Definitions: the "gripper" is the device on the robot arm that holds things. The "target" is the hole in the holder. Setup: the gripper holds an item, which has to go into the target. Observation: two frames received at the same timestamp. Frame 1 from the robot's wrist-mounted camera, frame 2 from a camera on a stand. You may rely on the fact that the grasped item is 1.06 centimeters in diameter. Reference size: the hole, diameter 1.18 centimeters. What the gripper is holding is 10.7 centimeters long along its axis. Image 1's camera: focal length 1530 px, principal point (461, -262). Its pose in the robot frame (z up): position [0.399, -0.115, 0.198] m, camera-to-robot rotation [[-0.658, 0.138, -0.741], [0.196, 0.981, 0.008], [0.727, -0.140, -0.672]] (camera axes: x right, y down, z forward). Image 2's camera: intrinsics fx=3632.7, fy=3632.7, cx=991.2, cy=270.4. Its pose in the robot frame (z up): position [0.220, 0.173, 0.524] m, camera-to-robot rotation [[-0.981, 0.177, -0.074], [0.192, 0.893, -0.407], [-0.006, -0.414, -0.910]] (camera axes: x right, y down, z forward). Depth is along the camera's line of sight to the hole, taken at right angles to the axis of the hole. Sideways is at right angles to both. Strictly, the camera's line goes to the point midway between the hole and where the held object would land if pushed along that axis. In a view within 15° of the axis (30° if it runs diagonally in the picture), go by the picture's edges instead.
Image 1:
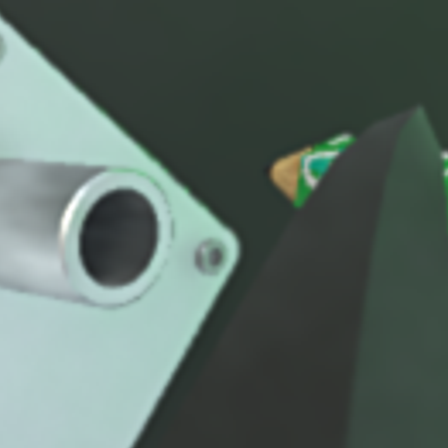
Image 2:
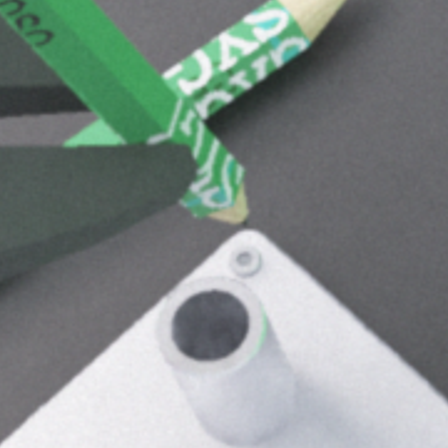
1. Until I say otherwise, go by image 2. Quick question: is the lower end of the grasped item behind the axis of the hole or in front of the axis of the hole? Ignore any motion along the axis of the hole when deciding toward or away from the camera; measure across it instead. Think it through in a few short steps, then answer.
Image 2: leading end at (245, 222), hole at (210, 325)
Image 1: leading end at (268, 169), hole at (119, 237)
Let g be the gap along the axis, d the offset away from image 2's camera, and s the offset to the right in image 2
s ≈ 10.9 mm
In image 2 it looks 11.1 mm out along the axis: 0.45 g + 0.89 d - 0.02 s = 11.1
In image 1 it looks 15.7 mm out along the axis: 0.57 g - 0.57 d + 0.59 s = 15.7
Solving: g = 19.2 mm, d = 3.0 mm
=> Behind
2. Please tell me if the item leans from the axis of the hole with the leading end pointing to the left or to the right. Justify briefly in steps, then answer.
Leading end at (245, 222)
50 mm back along its center line: (110, 76)
If it were straight, that would be at (171, 60)
The difference has a component of 61.9 px to the left
At about 7.73 px/mm, that's 61.9 / 7.73 = 8.0 mm
Its rear end leans asin(8.0 / 50) = 9° that way, so its leading end points to the right
=> Right
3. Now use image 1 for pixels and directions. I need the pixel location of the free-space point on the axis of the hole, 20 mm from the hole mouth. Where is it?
(220, 251)
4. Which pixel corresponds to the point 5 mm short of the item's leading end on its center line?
(289, 174)
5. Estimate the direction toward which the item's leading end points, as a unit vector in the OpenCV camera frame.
[-0.61, 0.11, 0.78]
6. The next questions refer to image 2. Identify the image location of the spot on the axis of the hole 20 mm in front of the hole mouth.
(182, 269)
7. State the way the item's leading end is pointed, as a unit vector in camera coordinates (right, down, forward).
[0.17, 0.37, 0.91]
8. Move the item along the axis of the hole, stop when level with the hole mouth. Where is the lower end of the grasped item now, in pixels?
(270, 277)
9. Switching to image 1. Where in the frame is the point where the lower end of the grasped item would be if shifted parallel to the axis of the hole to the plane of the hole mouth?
(172, 162)
